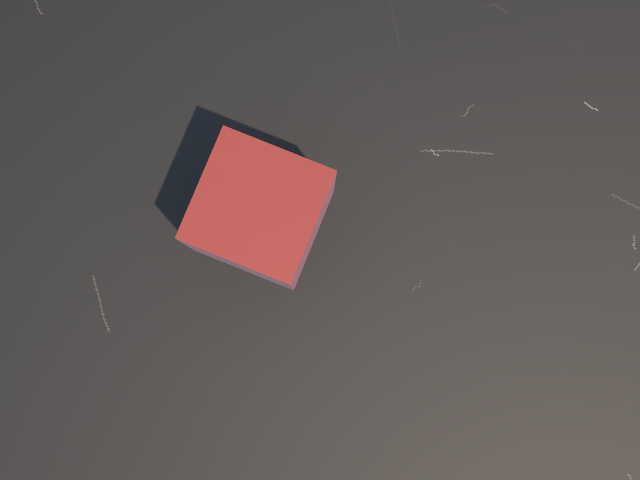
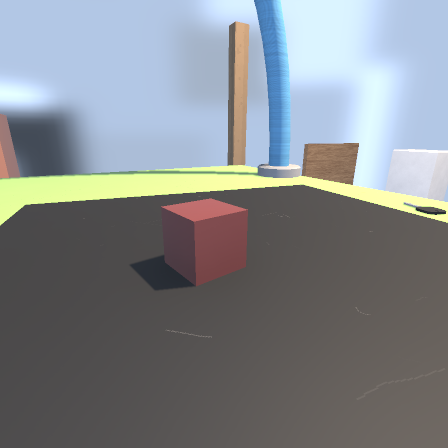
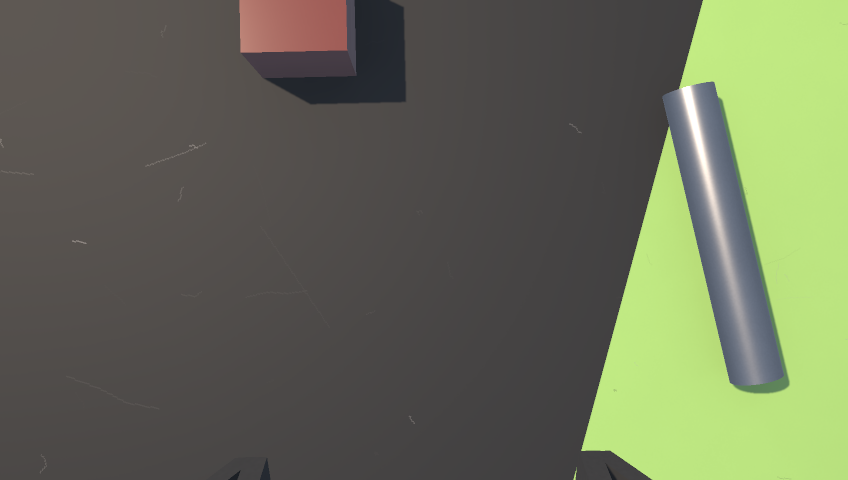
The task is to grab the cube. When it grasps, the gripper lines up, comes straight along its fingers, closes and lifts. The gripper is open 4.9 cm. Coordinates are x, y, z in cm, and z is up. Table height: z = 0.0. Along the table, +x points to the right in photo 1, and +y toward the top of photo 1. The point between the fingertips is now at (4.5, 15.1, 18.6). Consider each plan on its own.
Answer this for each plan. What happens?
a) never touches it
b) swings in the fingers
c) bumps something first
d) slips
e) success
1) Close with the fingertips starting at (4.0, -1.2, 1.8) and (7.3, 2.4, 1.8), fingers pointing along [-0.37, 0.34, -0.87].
d
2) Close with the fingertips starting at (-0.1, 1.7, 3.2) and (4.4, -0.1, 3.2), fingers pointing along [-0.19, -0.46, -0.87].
c
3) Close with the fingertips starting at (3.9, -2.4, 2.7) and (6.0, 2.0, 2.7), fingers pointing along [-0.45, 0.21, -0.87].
c
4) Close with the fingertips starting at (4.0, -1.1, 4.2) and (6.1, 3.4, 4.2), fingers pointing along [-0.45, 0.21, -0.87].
a
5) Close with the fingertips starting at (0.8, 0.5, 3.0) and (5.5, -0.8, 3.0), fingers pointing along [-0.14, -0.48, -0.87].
e
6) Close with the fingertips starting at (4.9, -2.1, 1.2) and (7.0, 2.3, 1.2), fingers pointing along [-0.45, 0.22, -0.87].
a
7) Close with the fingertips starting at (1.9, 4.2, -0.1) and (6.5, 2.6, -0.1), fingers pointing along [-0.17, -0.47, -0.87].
c
